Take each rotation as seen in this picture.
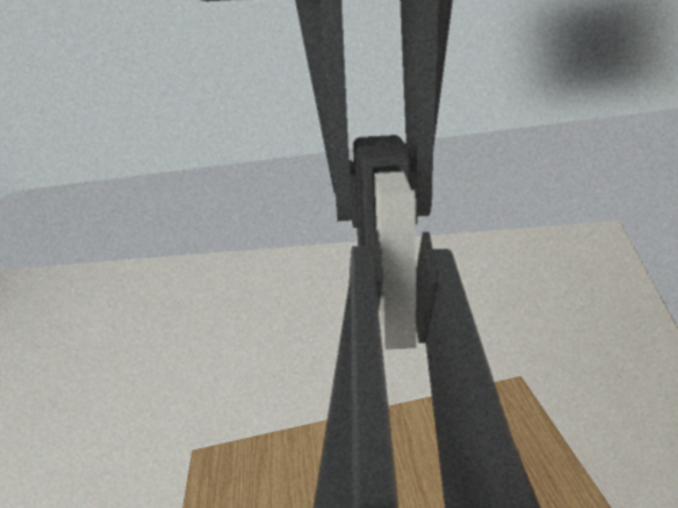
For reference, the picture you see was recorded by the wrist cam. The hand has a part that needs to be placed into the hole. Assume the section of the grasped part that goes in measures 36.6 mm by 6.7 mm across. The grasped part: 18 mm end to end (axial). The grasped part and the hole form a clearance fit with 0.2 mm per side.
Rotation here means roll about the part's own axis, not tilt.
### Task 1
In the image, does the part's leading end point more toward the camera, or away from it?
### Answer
away

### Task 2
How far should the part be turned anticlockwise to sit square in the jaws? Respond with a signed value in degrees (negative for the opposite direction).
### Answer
-5.3

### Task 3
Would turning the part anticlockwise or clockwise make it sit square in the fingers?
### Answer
clockwise
